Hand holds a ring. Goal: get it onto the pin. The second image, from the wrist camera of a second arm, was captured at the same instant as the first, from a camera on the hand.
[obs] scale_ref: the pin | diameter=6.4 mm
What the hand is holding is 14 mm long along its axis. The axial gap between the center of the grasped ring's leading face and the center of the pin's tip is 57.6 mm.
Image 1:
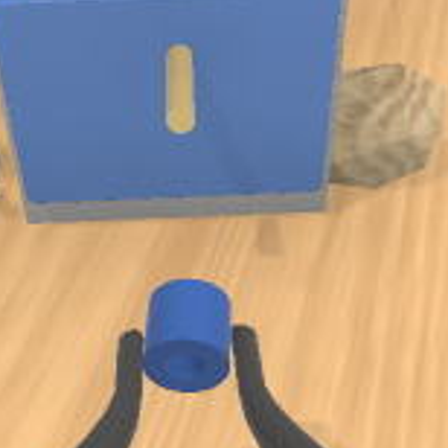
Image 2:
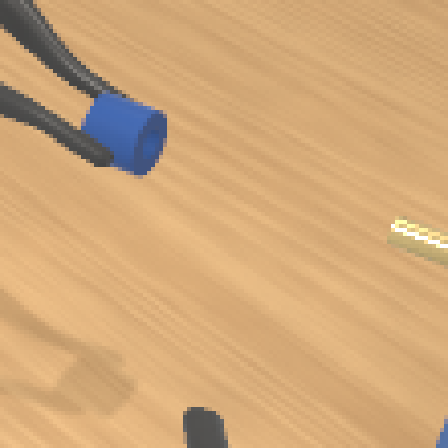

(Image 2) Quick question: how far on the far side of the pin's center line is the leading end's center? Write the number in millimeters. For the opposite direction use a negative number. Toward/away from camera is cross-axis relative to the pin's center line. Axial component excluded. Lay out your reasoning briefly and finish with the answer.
Image 2: leading end at [150, 144], pin at [393, 229]
Image 1: leading end at [190, 306], pin at [180, 121]
Let g be the gap along the axis, d the offset away from image 2's camera, and s the offset downward in image 2
s ≈ 1.3 mm
In image 2 it looks 56.9 mm out along the axis: 0.99 g - 0.16 d = 56.9
In image 1 it looks 1.0 mm across the axis (right is positive): -0.82 d + 0.58 s = 1.0
Solving: g = 57.4 mm, d = -0.3 mm
Answer: -0.3
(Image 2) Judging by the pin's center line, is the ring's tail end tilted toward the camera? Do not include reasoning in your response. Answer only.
no
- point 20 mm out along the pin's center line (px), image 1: [181, 175]
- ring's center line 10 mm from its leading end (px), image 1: [187, 348]
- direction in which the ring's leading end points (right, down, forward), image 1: [0.07, -0.78, 0.62]
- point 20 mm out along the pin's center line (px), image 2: [306, 196]
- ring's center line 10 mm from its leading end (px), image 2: [113, 130]
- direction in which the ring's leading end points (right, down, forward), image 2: [0.82, 0.41, -0.41]
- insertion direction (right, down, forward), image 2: [0.85, 0.41, -0.32]
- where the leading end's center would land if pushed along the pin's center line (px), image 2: [390, 235]
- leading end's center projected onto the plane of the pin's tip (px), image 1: [185, 124]
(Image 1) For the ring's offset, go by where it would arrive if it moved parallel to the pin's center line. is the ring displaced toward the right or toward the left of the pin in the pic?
toward the right
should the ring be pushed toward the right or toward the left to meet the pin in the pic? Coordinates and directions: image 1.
toward the left
